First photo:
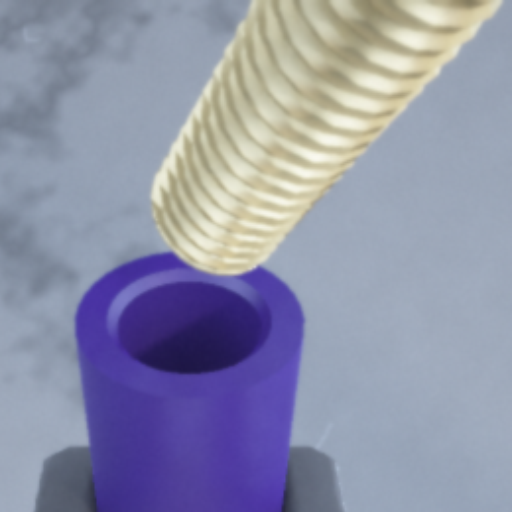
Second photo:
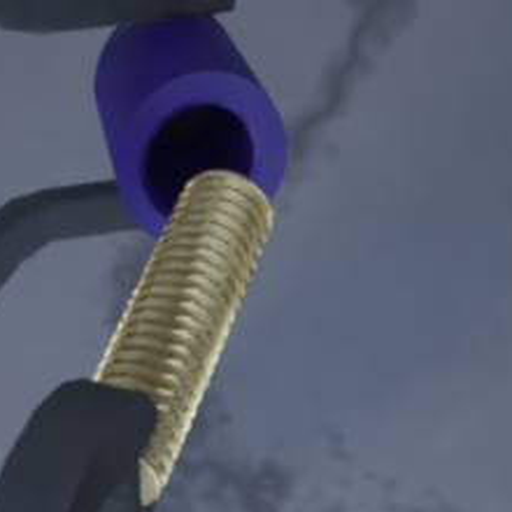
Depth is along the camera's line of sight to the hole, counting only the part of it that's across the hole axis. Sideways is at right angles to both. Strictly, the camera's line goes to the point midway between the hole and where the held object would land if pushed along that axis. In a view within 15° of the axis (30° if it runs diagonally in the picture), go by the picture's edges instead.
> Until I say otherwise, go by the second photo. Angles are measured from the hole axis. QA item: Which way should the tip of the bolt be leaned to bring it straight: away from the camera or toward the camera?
The tip should be leaned 8° away from the camera.
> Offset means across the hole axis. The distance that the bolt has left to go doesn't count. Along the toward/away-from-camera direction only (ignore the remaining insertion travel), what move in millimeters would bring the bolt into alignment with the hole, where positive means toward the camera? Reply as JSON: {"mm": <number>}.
{"mm": 2}
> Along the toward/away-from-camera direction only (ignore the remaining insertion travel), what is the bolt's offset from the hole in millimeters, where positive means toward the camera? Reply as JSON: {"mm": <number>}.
{"mm": -2}
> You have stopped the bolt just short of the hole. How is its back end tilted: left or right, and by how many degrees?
Left, 33°
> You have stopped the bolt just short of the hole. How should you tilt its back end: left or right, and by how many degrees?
Right, 33°
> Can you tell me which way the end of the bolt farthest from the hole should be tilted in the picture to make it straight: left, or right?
Right
